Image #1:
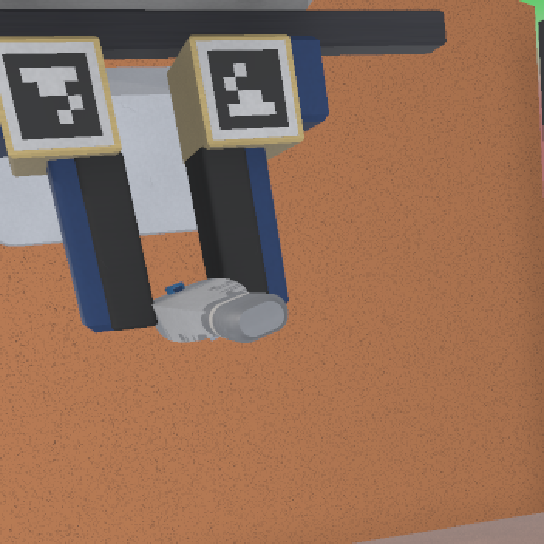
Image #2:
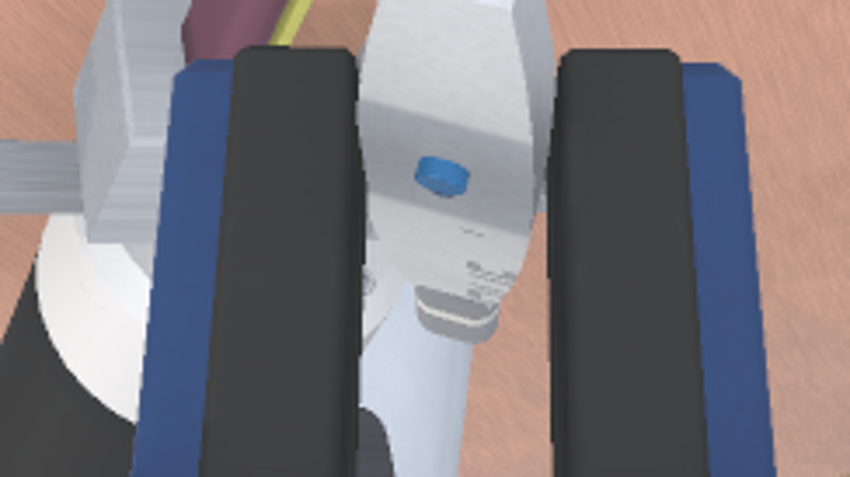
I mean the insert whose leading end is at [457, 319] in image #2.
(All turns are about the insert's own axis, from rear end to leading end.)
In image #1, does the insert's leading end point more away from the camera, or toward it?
Toward
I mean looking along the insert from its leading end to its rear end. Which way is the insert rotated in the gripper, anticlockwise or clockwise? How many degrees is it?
Anticlockwise, 15 deg
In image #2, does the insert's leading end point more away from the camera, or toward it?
Away
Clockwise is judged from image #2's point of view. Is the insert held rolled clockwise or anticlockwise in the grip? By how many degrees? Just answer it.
Clockwise, 15 deg
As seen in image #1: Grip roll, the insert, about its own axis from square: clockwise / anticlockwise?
Anticlockwise
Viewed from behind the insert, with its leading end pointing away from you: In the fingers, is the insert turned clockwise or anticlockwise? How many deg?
Clockwise, 15 deg
